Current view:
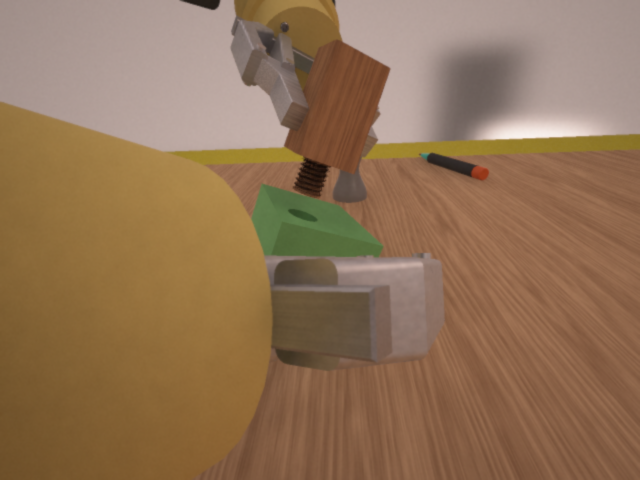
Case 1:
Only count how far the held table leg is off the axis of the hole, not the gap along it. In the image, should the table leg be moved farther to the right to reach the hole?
Yes
